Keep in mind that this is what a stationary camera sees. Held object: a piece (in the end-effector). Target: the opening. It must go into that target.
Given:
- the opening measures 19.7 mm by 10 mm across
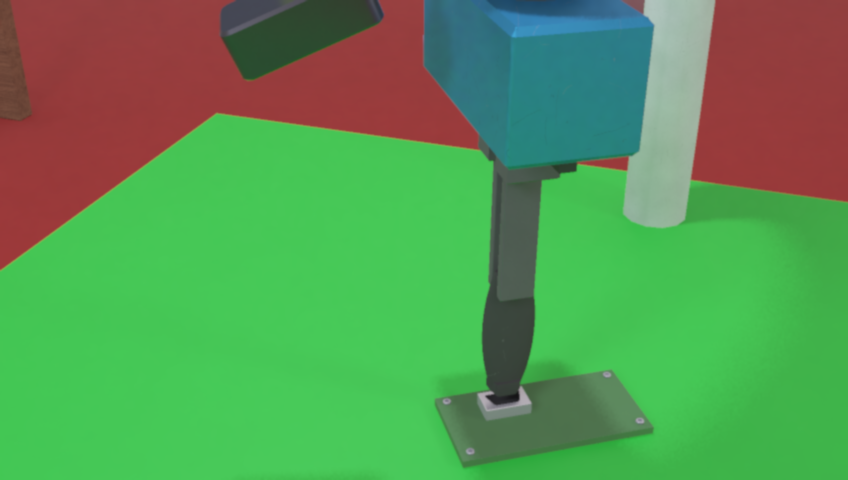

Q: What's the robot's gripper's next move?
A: It's lined up and straight, so slide it straight in.
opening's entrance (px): (504, 398)
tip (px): (504, 391)
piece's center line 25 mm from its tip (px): (507, 352)
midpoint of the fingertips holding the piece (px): (510, 289)
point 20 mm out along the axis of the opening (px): (506, 367)
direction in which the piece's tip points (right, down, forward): [-0.01, 0.87, 0.48]
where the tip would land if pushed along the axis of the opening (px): (504, 398)
